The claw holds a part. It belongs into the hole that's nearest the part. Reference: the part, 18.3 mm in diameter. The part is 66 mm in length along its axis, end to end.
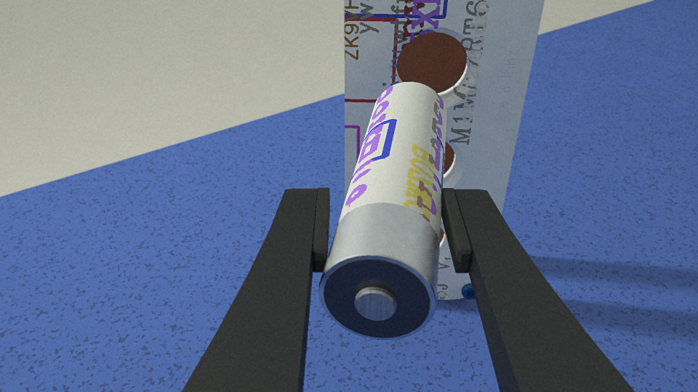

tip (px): (409, 115)
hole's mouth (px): (433, 70)
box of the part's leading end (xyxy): [373, 81, 446, 147]
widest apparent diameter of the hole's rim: 75 px
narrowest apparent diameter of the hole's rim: 68 px
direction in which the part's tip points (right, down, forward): [0.17, -0.56, 0.81]
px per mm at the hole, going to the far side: 3.4
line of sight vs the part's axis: 26°
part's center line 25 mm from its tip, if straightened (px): (414, 168)
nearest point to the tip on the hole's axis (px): (439, 100)
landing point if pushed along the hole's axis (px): (406, 84)
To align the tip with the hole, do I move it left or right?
right
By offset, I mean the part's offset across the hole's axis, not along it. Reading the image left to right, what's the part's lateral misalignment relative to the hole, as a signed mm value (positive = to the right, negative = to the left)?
-8 mm
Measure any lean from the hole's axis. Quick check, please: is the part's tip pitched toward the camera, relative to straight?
No
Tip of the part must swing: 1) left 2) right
1
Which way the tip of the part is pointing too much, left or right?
It points too much to the right.
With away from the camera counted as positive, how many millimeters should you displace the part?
-3 mm
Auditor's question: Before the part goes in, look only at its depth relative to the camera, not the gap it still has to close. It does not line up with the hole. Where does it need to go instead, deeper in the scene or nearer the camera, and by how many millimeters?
Nearer the camera, 3 mm
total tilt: 7°
